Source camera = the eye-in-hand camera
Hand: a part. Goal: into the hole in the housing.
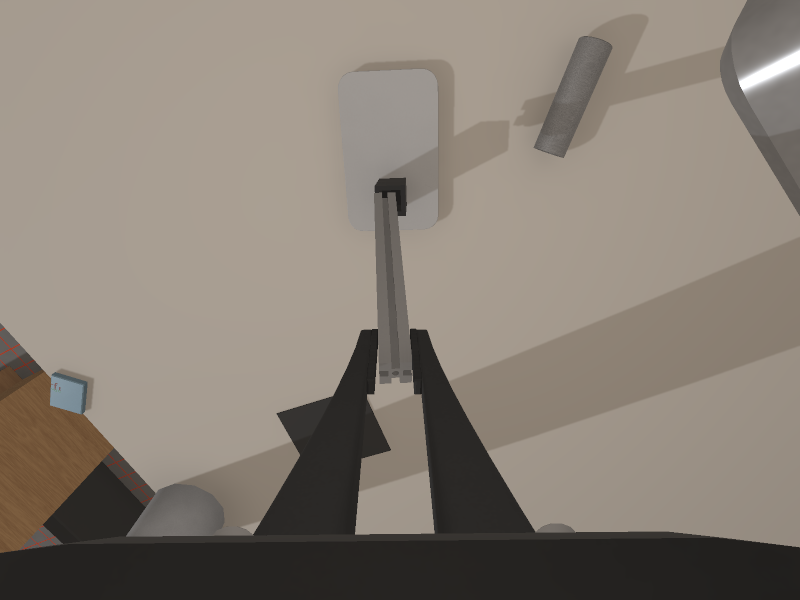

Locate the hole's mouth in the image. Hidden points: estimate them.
(390, 201)
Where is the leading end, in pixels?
(384, 202)
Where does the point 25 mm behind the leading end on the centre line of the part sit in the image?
(386, 231)
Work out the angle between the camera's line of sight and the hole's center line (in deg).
9
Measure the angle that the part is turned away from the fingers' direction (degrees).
22
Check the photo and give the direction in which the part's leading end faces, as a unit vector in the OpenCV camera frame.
[-0.06, -0.68, 0.73]
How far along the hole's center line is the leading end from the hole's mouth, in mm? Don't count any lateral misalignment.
Hard to tell when looking along the axis: about 0 to 16 mm. A side view would settle it.
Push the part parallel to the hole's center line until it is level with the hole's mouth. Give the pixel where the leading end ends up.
(386, 198)
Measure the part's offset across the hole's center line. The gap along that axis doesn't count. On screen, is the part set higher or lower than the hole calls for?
higher
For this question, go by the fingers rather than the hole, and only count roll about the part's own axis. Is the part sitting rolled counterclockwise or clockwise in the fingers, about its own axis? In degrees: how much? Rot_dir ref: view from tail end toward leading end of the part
0°
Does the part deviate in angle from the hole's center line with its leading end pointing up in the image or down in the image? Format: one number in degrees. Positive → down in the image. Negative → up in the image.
-21
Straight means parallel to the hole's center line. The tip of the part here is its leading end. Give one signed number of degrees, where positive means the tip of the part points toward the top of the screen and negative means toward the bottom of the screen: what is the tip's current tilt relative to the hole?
21
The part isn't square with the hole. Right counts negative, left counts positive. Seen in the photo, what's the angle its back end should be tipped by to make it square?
5°
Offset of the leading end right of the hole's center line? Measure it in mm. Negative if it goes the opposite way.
-2.0
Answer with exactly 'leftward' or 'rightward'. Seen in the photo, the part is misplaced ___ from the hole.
leftward
